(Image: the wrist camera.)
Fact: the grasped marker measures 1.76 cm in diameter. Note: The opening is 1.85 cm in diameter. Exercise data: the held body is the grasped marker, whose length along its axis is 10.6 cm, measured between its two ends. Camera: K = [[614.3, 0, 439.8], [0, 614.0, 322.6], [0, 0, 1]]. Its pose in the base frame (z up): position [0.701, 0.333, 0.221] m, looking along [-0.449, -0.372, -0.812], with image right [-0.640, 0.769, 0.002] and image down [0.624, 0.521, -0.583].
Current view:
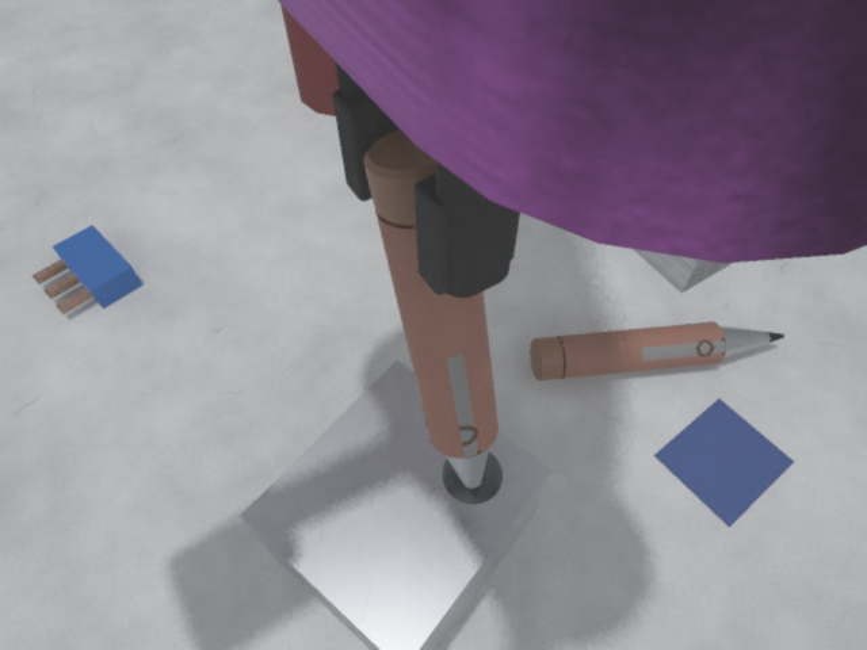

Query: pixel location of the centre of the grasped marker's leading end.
(474, 494)
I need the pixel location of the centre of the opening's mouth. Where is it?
(472, 474)
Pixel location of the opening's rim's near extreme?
(468, 504)
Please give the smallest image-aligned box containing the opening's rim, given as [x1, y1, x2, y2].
[442, 446, 502, 504]
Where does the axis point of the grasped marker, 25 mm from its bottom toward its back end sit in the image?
(465, 441)
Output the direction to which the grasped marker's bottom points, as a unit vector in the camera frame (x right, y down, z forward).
[0.13, 0.73, 0.67]
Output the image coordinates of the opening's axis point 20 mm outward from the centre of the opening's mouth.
(475, 446)
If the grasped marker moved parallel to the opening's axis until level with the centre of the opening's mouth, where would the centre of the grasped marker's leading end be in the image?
(473, 506)
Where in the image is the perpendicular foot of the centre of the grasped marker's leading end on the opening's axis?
(473, 462)
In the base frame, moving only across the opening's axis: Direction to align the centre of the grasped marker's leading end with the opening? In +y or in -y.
-y
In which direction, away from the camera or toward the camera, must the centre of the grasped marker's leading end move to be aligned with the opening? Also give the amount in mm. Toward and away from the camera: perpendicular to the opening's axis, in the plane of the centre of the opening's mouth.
Away, 9.7 mm
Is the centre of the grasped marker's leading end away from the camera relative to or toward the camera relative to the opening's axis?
Toward
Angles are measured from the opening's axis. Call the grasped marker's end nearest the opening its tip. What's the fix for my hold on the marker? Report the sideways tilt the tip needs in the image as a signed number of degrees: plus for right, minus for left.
-9°
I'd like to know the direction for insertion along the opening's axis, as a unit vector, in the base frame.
[0.00, 0.00, -1.00]
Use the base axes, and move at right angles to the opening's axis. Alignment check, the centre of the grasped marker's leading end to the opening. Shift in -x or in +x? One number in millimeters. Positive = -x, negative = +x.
7.6
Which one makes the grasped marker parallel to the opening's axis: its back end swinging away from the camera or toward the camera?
Toward
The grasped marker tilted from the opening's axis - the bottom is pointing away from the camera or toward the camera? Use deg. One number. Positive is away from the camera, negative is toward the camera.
-11
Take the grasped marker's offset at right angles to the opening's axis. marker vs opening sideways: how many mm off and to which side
1.4 mm, right
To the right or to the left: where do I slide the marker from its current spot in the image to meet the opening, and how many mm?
To the left, 1.4 mm
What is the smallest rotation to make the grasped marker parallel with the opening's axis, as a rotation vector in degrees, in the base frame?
[-14, 4, 0]
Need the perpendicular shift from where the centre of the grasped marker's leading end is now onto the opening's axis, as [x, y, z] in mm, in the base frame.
[-7.6, -6.2, 0.0]
